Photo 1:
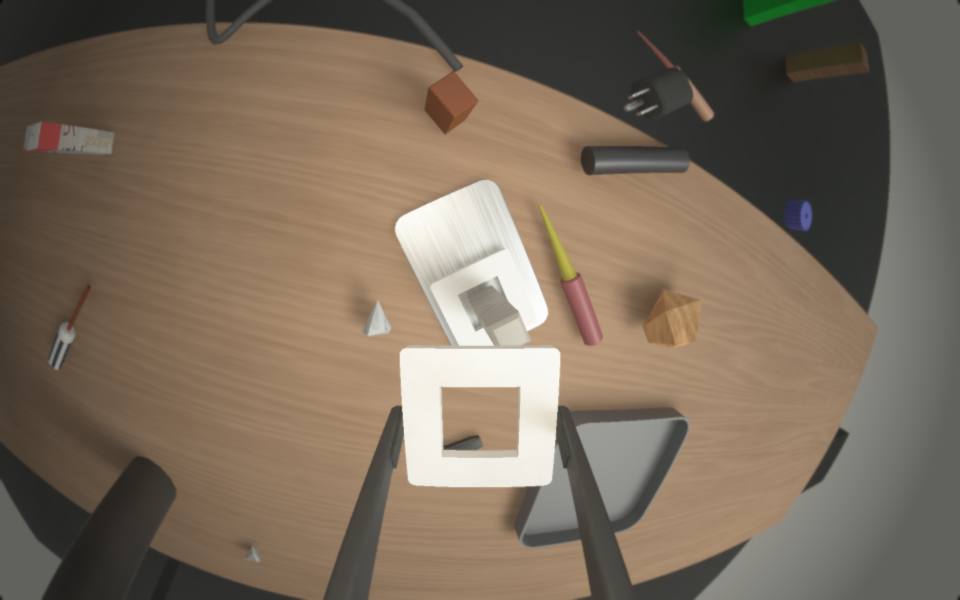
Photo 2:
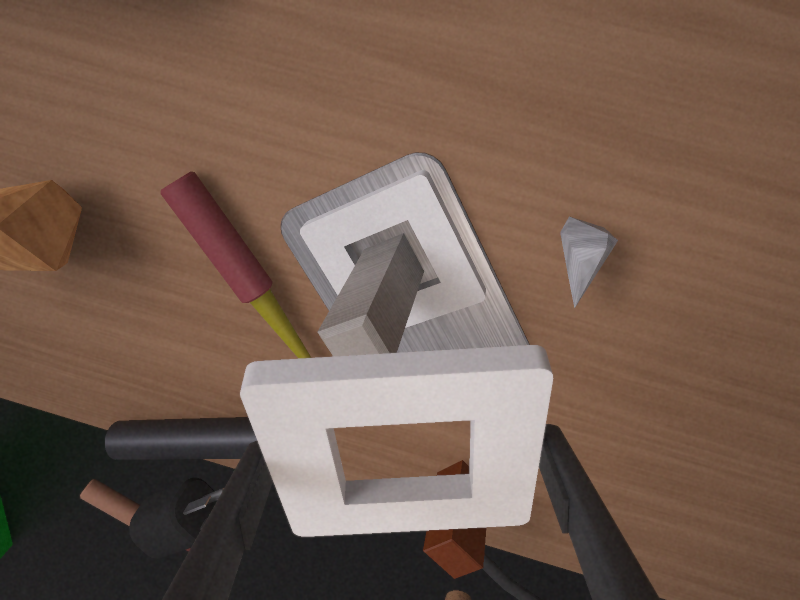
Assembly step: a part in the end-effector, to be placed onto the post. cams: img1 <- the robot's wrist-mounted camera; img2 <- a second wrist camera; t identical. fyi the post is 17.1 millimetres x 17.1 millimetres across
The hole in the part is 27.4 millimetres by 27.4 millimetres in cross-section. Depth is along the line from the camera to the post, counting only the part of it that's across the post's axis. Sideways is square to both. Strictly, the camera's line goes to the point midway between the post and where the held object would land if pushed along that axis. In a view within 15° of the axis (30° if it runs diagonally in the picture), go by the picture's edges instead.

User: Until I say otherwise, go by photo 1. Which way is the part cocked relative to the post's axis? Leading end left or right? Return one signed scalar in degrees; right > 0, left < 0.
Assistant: 5
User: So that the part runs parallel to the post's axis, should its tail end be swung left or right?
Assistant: right
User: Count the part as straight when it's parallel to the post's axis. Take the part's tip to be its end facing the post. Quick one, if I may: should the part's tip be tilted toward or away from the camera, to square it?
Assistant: Toward
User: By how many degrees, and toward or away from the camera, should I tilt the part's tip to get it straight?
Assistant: 15 degrees, toward the camera.
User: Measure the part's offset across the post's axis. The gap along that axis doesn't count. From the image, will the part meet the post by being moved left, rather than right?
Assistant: No
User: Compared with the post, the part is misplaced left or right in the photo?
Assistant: Left
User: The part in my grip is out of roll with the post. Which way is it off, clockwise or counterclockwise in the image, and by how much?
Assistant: Clockwise, by 25°.
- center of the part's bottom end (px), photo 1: x=479, y=417
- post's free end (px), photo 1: x=510, y=335
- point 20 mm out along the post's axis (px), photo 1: x=523, y=352
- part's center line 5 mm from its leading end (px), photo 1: x=479, y=423
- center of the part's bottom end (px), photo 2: x=403, y=441
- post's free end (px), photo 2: x=353, y=350
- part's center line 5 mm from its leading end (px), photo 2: x=404, y=462
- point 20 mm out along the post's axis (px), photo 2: x=334, y=393
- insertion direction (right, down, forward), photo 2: [0.19, -0.50, 0.85]
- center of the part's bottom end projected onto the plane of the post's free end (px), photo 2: x=435, y=319
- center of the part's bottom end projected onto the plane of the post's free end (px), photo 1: x=460, y=362
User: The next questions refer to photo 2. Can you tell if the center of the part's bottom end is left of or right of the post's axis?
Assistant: right
